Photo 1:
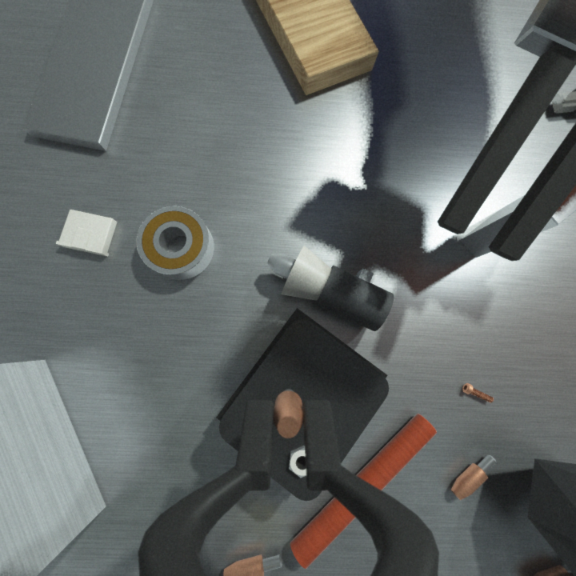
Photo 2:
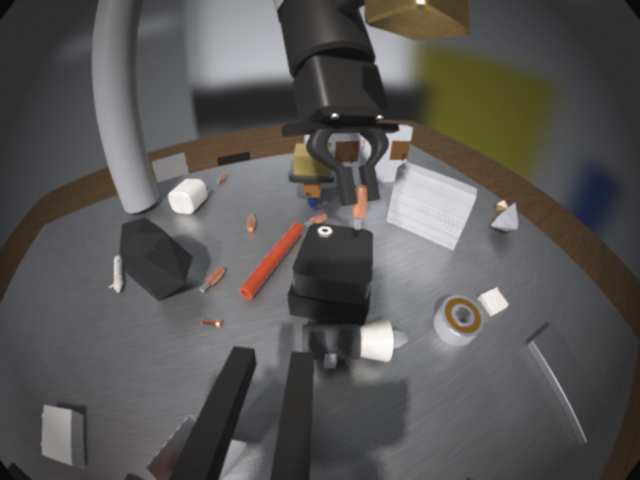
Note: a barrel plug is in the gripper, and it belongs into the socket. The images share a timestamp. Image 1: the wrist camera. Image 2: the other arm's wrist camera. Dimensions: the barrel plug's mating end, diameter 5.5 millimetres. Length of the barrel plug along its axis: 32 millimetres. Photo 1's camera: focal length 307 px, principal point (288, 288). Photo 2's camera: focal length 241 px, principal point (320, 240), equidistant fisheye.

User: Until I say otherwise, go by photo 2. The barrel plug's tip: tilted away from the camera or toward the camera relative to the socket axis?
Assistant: Toward
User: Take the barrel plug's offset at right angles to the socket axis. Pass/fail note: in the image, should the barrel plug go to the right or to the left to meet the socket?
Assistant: To the left
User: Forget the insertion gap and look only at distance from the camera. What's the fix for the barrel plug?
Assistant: Move it away from the camera.
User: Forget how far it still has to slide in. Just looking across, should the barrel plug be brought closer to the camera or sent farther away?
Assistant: farther away
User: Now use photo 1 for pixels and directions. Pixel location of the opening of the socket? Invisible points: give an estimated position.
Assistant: (302, 462)
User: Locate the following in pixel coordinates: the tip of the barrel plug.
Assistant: (288, 395)
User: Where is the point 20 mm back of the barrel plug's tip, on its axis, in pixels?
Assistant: (288, 412)
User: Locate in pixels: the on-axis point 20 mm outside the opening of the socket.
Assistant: (304, 486)
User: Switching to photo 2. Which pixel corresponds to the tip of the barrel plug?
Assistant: (357, 228)
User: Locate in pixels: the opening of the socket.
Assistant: (325, 230)
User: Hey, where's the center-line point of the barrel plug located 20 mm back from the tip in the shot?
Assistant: (359, 203)
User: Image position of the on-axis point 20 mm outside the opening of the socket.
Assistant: (326, 210)
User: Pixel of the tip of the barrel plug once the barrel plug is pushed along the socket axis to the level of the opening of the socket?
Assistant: (353, 252)
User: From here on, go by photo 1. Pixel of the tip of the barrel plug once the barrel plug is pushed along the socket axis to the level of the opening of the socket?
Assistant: (288, 384)
